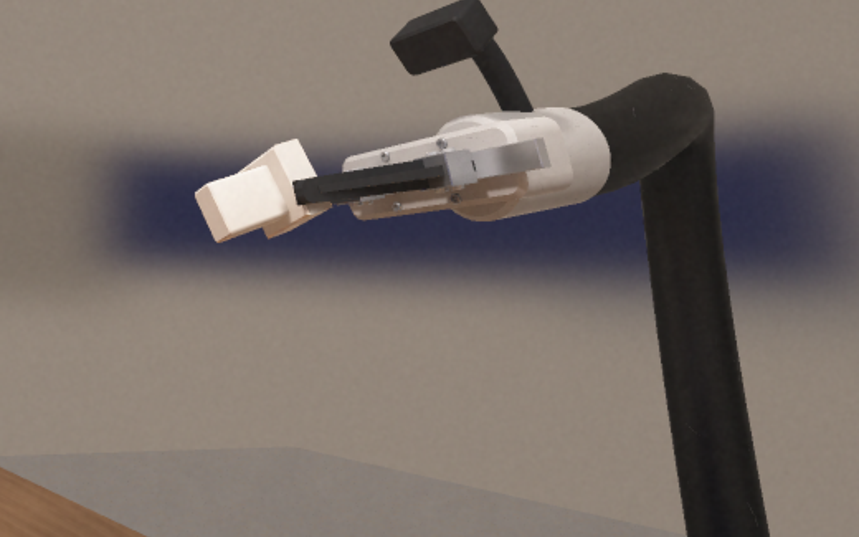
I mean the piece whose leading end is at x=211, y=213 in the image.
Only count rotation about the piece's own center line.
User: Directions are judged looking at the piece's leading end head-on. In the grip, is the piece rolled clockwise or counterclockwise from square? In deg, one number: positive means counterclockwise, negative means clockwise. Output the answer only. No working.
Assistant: 14

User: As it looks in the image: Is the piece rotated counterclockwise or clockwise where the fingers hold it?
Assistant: Counterclockwise
